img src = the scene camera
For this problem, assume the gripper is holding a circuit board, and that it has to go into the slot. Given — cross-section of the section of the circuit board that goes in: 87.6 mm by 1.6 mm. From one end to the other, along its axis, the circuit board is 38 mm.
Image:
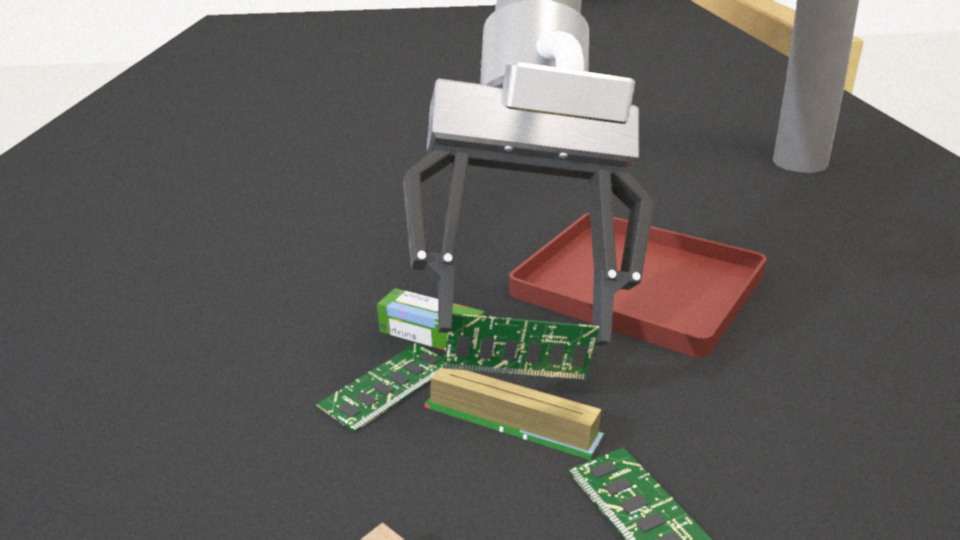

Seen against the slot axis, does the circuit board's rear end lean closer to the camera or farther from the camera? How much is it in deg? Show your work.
Leading end at (515, 373)
30 mm back along its center line: (524, 331)
If it were straight, that would be at (517, 329)
The difference has a component of 1.6 px closer to the camera
At about 0.8 px/mm, that's 1.6 / 0.8 = 2.0 mm
Its rear end leans asin(2.0 / 30) = 4° that way, so its leading end points farther from the camera
Final answer: closer, 4°

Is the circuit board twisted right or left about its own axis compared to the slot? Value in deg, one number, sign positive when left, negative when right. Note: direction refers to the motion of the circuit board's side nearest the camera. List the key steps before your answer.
Across its leading end, its midline runs from (446, 368) to (581, 378)
Matched to the slot, that would run from (454, 347) to (579, 400)
So it's rolled about 32° right
Final answer: -32

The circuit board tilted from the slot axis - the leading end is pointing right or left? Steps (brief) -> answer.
Leading end at (515, 373)
30 mm back along its center line: (524, 331)
If it were straight, that would be at (517, 329)
The difference has a component of 6.7 px right
At about 1.72 px/mm, that's 6.7 / 1.72 = 3.9 mm
Its rear end leans asin(3.9 / 30) = 7° that way, so its leading end points left
Final answer: left
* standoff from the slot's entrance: 13.8 mm
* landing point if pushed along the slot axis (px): (513, 393)
